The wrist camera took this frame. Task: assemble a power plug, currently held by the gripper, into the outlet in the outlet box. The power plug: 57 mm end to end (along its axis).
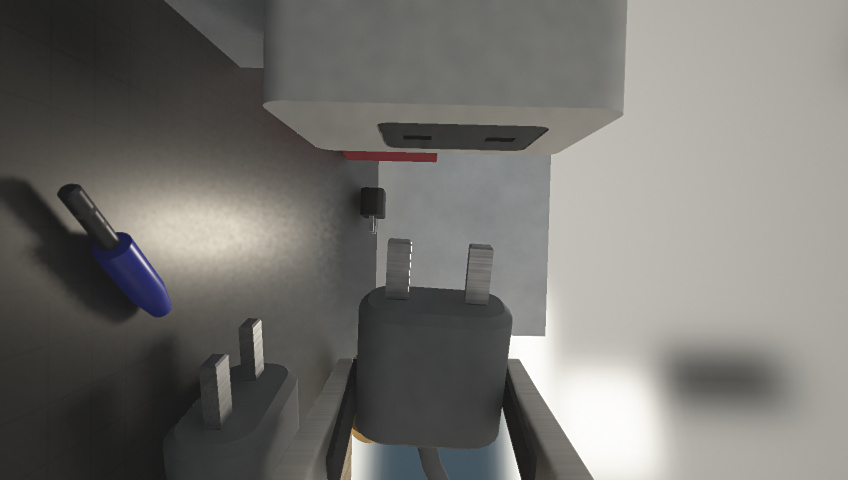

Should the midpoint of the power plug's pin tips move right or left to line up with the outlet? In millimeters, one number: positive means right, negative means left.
4.0
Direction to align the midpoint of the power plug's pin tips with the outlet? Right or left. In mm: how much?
4.0 mm right
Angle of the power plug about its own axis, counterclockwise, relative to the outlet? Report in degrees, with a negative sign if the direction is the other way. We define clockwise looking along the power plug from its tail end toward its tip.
0
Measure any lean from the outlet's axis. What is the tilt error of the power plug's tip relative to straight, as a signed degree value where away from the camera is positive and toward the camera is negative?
-13°
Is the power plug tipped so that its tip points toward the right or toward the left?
Its tip points toward the right.
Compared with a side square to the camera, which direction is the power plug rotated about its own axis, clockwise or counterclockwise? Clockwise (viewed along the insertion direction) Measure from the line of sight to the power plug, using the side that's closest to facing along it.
clockwise
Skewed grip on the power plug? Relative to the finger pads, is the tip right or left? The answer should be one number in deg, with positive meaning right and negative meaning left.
4
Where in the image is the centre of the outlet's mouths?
(458, 138)
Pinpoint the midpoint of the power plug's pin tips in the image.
(440, 242)
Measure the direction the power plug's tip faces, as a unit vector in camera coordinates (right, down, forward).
[0.07, -0.97, -0.25]
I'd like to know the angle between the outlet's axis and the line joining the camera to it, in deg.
79
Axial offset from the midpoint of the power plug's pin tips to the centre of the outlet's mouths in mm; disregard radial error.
28.0 mm
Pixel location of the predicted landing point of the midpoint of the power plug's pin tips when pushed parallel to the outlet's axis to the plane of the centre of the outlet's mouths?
(443, 138)
